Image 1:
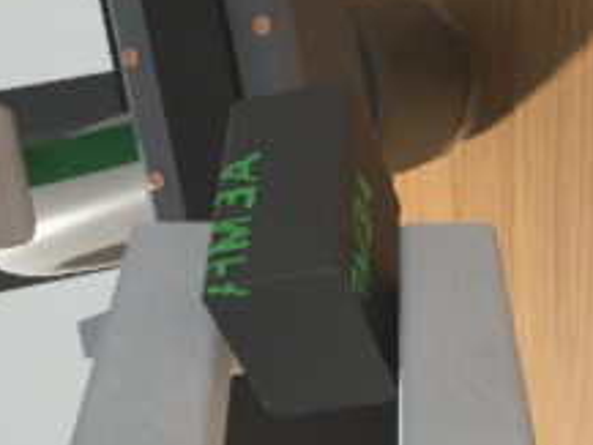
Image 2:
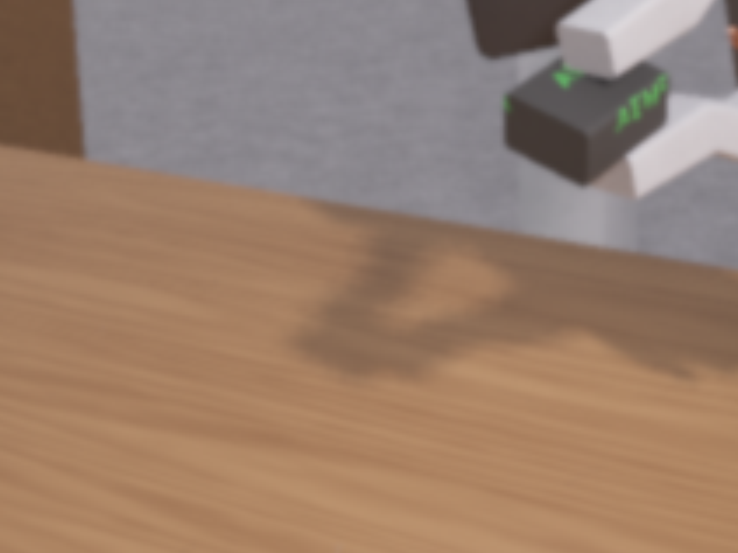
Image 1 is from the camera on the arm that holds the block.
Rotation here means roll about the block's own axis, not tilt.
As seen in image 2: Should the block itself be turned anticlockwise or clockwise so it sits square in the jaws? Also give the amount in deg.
16 degrees anticlockwise
